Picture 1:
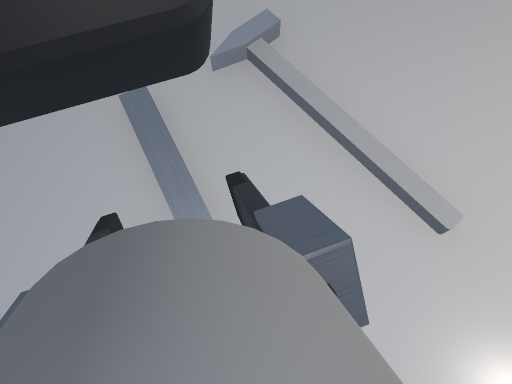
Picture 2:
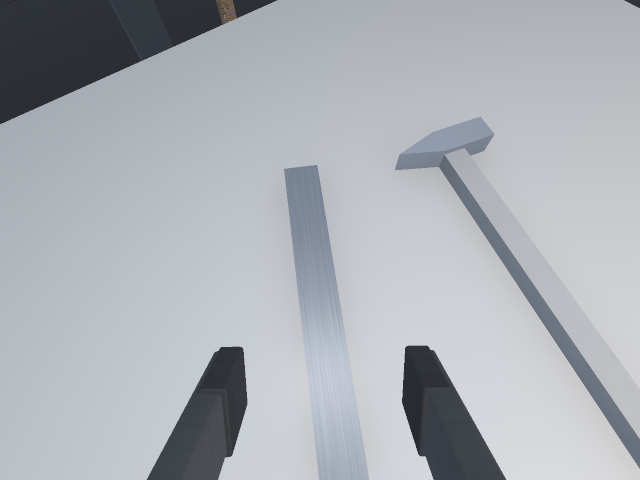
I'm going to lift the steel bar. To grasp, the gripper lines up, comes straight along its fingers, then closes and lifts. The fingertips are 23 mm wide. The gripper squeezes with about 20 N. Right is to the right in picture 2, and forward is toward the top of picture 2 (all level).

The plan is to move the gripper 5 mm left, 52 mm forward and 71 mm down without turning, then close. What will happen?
It's held firmly, and lifts cleanly.
